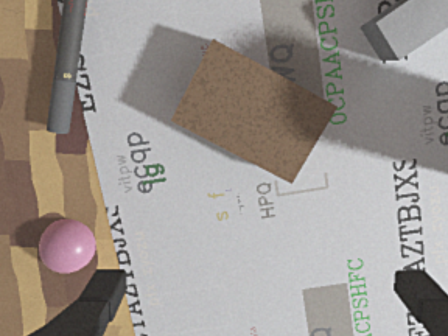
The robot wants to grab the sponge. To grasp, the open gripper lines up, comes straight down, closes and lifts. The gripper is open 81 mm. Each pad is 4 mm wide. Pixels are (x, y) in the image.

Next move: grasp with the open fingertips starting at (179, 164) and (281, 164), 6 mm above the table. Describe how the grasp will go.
A finger hits the sponge on the way in.
